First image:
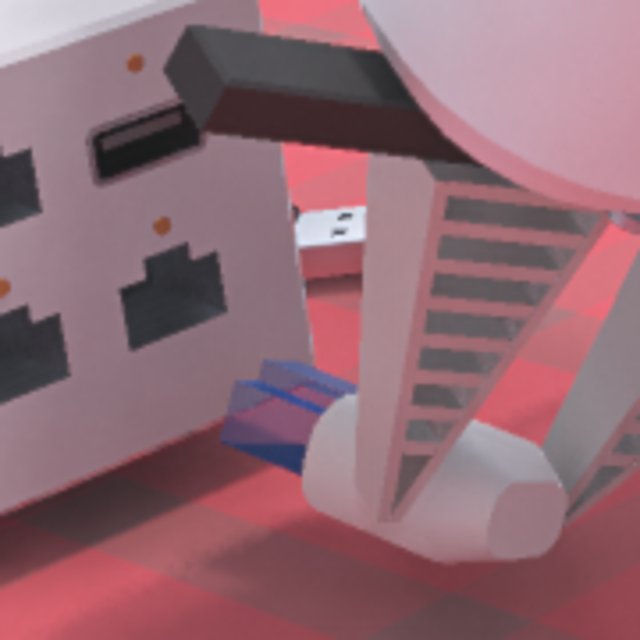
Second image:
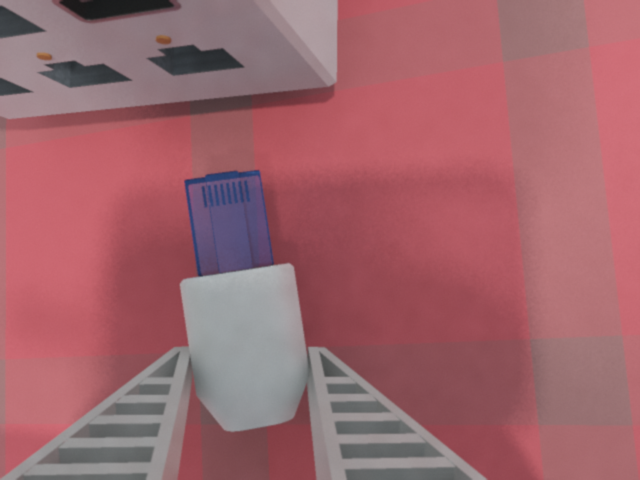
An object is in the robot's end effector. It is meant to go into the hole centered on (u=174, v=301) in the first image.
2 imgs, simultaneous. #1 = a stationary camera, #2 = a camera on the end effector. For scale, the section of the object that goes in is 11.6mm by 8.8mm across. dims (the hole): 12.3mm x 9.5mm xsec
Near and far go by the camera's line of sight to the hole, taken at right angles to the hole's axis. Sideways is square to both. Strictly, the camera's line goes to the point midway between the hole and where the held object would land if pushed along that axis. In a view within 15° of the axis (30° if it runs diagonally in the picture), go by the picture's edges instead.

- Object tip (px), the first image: (265, 410)
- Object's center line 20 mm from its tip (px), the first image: (397, 465)
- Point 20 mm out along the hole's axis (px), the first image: (277, 340)
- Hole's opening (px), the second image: (196, 62)
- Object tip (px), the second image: (223, 177)
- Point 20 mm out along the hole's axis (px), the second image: (192, 198)
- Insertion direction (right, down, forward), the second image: [0.01, -1.00, 0.09]
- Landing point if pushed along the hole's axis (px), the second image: (225, 84)
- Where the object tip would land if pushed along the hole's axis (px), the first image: (187, 379)
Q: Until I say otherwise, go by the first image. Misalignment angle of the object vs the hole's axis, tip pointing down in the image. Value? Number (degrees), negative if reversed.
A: -1
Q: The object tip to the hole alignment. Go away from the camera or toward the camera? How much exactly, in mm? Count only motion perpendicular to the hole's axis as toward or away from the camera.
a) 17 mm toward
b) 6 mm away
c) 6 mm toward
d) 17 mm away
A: c
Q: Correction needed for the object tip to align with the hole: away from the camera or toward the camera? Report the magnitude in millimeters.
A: 6 mm toward
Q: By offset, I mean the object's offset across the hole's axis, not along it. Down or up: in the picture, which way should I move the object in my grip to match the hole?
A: up
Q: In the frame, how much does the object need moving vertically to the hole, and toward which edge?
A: 7 mm, toward the top edge
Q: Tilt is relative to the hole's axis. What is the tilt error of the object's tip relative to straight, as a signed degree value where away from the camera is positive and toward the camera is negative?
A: -10°
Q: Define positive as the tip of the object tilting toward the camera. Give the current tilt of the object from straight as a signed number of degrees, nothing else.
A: 10
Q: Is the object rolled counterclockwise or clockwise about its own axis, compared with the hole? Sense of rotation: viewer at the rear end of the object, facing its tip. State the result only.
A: Clockwise
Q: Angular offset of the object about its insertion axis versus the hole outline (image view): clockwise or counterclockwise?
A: clockwise
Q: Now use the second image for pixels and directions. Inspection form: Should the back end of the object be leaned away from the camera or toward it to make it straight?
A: The back end should be leaned 2° toward the camera.
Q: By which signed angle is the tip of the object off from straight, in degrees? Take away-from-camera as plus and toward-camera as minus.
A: -2°
